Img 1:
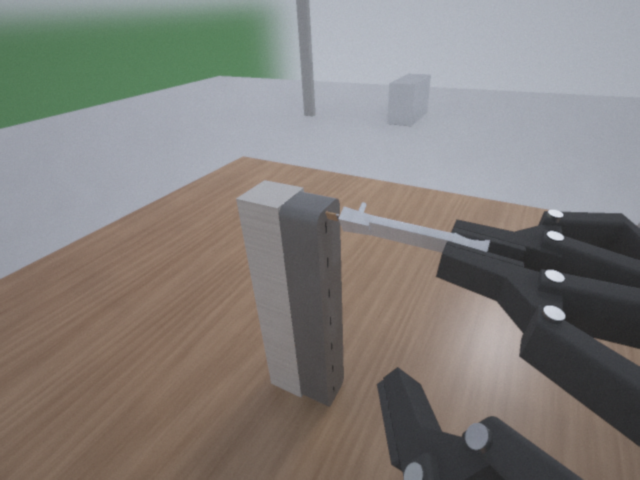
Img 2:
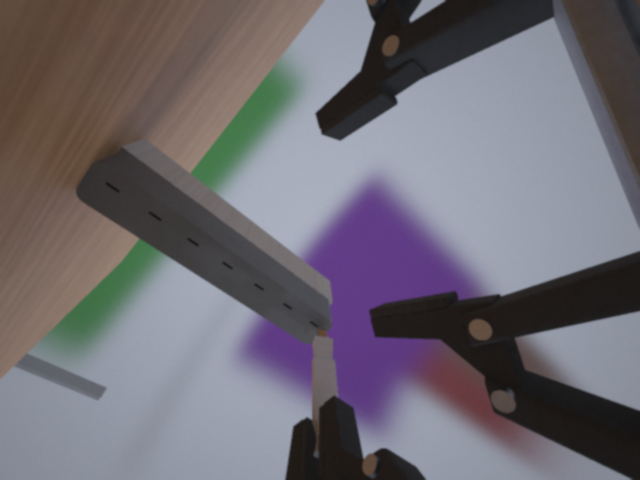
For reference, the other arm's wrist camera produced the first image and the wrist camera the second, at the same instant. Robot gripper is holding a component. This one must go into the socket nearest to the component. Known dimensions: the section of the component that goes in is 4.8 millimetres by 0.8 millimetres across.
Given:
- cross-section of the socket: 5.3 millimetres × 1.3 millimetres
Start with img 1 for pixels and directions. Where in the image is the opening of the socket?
(326, 227)
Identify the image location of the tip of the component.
(327, 215)
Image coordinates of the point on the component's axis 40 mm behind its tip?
(433, 240)
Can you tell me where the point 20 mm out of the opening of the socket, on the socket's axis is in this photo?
(374, 238)
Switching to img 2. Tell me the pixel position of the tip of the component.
(322, 330)
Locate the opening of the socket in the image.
(314, 324)
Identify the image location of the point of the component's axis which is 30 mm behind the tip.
(324, 383)
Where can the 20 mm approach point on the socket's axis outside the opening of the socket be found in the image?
(315, 356)
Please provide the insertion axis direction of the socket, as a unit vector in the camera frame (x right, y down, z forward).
[-0.06, -0.46, 0.88]
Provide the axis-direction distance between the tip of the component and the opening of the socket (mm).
0.7 mm
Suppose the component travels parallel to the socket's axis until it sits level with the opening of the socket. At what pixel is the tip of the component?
(322, 329)
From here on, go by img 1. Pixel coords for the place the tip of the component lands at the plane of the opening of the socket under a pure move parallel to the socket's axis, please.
(325, 214)
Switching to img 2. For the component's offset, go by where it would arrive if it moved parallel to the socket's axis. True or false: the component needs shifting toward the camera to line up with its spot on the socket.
True
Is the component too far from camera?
Yes
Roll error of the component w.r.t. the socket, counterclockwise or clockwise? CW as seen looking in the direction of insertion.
Counterclockwise
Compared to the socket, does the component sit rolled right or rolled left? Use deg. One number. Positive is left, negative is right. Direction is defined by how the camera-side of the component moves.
+29
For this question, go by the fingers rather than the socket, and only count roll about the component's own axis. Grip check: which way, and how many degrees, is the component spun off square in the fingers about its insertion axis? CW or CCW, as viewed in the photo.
CCW 27°
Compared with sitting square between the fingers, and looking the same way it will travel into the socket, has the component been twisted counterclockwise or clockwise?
counterclockwise
